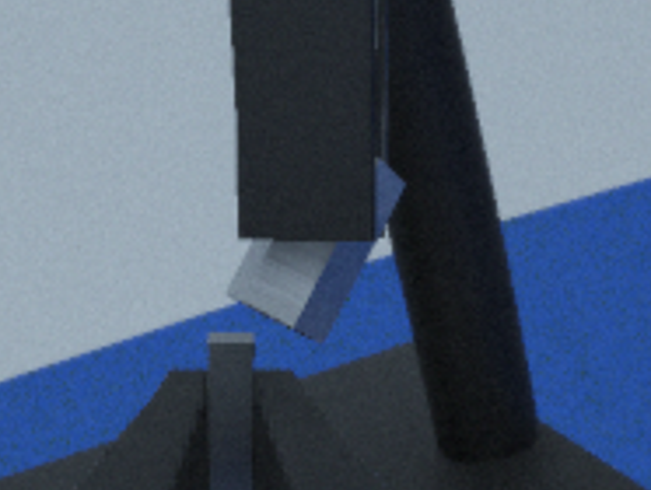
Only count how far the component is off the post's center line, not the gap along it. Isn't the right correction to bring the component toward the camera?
No
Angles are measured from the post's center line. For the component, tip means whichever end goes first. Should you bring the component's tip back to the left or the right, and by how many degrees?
The right, 27°
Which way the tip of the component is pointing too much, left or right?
It points too much to the left.
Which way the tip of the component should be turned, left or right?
It should be turned to the right.
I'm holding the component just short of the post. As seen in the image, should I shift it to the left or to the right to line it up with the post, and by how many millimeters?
To the left, 8.3 mm
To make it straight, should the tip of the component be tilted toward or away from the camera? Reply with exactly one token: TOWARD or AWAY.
AWAY
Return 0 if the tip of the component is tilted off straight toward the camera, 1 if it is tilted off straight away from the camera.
0
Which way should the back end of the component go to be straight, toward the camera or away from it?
Toward the camera, by 11°.
